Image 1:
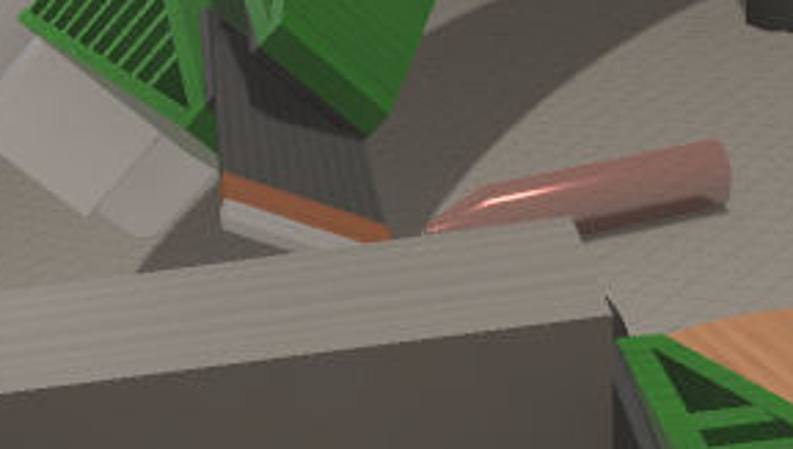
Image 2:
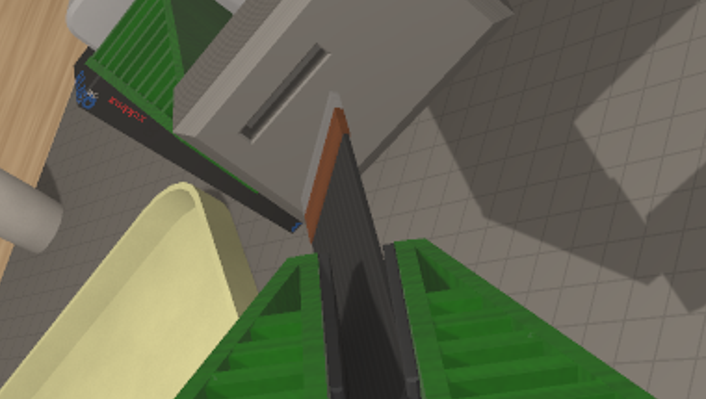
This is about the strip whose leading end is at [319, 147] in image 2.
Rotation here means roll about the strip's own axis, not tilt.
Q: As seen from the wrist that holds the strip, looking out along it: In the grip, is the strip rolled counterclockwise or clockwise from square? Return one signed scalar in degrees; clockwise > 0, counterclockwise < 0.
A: 21
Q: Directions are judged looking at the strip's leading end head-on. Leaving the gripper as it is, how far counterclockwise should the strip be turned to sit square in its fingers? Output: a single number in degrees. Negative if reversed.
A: -21
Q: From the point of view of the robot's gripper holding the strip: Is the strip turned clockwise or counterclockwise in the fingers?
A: Clockwise
